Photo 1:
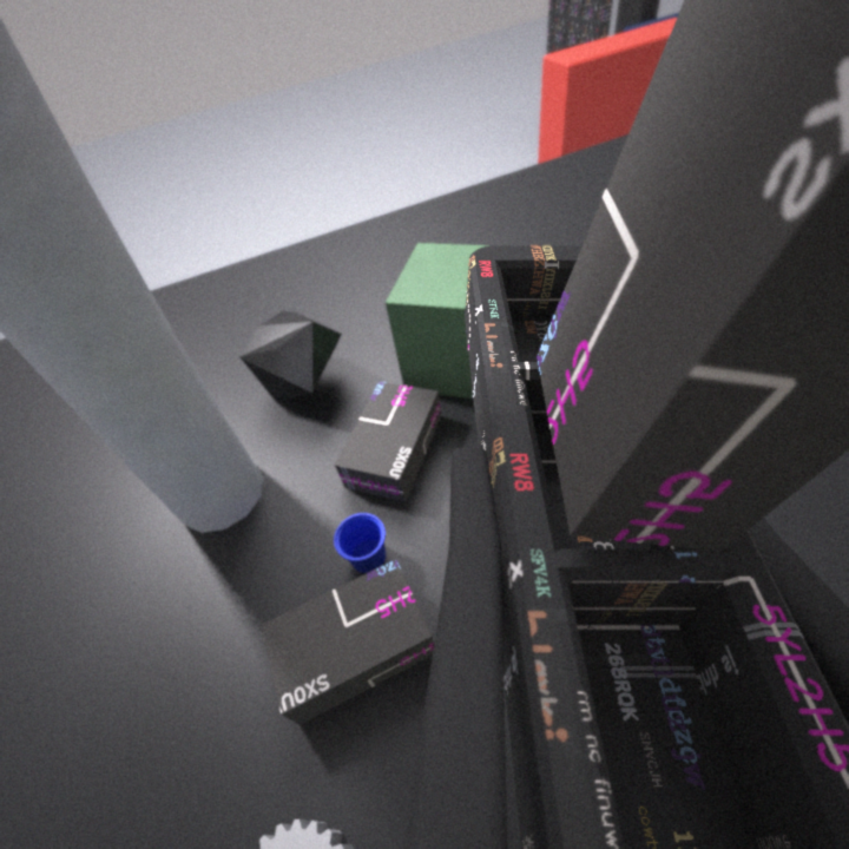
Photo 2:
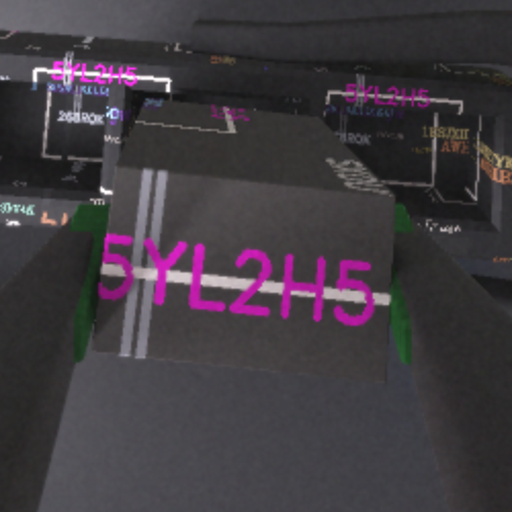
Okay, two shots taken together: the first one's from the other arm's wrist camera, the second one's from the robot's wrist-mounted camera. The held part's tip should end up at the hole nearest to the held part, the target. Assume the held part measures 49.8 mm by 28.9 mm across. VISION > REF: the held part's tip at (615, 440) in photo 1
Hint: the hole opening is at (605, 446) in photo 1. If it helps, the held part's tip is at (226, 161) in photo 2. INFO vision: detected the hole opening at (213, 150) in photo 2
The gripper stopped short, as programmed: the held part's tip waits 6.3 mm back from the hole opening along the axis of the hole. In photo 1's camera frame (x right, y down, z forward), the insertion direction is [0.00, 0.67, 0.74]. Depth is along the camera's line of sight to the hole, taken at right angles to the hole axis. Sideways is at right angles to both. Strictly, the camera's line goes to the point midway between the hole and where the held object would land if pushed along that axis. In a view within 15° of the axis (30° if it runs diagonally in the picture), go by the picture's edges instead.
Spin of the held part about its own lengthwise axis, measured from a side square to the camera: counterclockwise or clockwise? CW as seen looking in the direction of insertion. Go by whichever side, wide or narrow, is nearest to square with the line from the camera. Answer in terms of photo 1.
Counterclockwise
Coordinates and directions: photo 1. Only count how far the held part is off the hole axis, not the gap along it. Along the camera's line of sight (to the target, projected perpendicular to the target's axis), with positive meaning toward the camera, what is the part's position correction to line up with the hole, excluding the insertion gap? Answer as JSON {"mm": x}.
{"mm": -3.6}
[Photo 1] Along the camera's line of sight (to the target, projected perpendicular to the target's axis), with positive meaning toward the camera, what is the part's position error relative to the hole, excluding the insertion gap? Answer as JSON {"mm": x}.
{"mm": 3.6}
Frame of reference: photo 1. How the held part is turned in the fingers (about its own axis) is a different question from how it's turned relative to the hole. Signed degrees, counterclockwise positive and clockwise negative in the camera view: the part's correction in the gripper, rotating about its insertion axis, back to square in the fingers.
6.5°
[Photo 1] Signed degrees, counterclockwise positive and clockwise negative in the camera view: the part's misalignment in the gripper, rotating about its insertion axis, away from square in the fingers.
-6.5°
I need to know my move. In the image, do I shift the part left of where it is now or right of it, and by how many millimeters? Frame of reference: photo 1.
Left of it, 1.4 mm
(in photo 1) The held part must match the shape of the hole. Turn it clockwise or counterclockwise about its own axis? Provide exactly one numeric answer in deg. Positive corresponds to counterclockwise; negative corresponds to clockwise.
2.1
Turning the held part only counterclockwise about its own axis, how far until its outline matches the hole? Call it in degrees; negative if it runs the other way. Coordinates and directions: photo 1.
2.1
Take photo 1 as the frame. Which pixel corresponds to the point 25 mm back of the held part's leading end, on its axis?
(675, 352)
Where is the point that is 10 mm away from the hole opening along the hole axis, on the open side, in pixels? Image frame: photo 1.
(618, 416)
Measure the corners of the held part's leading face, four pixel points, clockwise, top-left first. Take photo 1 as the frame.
(536, 357), (647, 372), (720, 552), (569, 536)
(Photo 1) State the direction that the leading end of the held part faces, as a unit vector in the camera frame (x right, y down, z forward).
[-0.14, 0.65, 0.74]
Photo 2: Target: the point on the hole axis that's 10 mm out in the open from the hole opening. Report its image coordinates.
(213, 163)
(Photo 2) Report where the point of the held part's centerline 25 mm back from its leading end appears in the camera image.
(231, 183)
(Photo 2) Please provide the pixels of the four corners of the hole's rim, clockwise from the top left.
(131, 91), (303, 104), (296, 210), (122, 197)
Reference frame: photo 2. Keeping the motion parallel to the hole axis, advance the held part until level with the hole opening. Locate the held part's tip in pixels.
(226, 153)
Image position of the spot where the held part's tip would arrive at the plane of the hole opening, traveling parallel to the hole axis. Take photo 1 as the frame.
(607, 459)
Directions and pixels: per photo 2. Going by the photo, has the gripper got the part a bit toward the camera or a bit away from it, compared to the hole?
A bit away from the camera, 0.9 mm.
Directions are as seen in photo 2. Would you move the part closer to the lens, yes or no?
Yes
